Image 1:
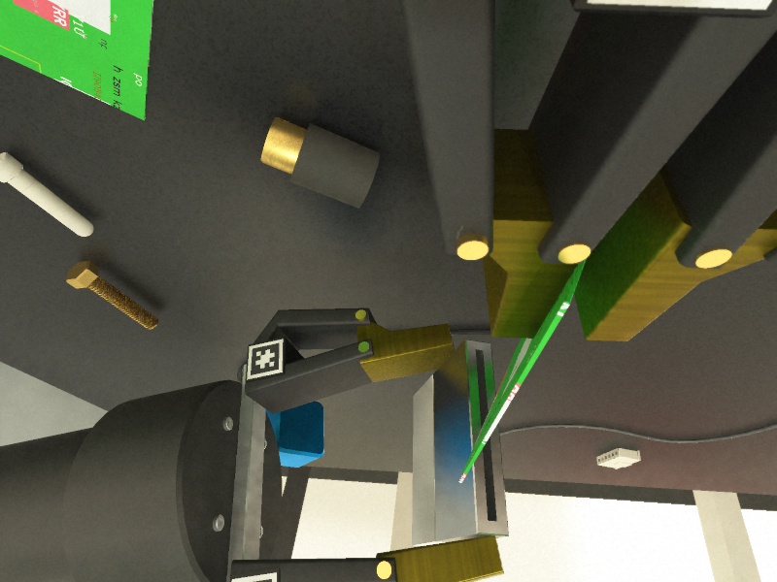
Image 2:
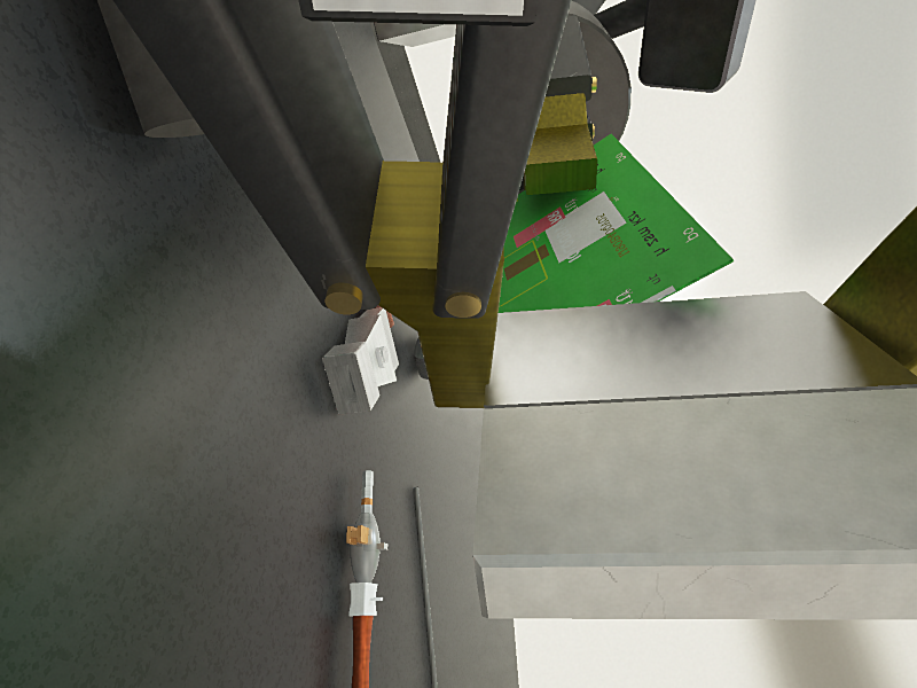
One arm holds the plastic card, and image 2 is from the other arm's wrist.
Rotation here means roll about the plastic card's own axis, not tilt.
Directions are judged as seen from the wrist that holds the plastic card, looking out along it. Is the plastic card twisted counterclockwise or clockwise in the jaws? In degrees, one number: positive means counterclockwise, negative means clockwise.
-27.5

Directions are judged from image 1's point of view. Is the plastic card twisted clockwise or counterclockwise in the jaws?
clockwise

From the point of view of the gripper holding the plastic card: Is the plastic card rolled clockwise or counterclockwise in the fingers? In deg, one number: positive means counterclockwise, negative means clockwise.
-27.5

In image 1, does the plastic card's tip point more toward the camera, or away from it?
away
